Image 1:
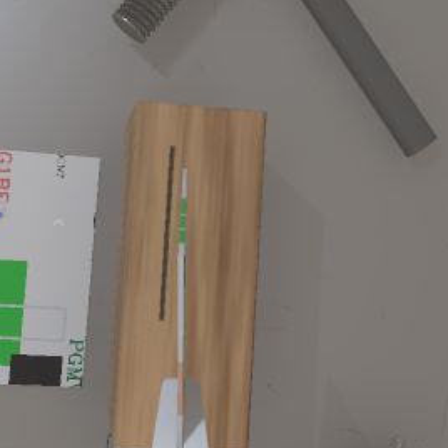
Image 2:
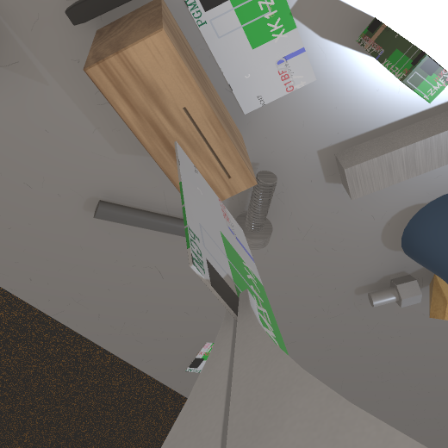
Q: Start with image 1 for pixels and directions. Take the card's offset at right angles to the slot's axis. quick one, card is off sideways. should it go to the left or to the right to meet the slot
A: to the right
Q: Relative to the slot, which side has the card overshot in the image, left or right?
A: Left
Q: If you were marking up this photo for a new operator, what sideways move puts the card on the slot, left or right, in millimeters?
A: Right, 1 mm
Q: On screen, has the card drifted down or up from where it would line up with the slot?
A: Down
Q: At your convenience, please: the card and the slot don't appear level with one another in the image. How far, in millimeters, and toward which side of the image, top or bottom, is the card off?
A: Toward the bottom, 9 mm
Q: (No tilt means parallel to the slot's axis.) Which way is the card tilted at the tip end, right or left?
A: Right
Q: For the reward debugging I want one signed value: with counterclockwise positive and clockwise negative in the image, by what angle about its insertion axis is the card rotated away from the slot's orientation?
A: 4°
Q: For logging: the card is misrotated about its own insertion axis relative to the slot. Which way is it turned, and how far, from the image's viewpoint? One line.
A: counterclockwise 4 degrees
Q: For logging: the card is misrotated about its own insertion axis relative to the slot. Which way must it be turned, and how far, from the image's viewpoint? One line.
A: clockwise 4 degrees
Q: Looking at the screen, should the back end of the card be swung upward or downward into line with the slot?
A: upward
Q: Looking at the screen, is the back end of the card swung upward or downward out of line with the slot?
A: downward
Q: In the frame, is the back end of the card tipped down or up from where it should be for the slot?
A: down
